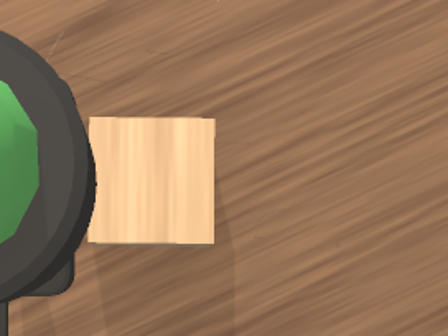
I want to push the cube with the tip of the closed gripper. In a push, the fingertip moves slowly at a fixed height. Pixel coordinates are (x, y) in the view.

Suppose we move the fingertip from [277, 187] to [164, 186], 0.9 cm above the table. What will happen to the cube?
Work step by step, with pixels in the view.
In the view, it goes mostly left.
The center of mass is at [150, 184].
The push's line passes through the center of mass.
Pushing left, through the center of mass, slides it with almost no turn.
Answer: It slides along with almost no turn.
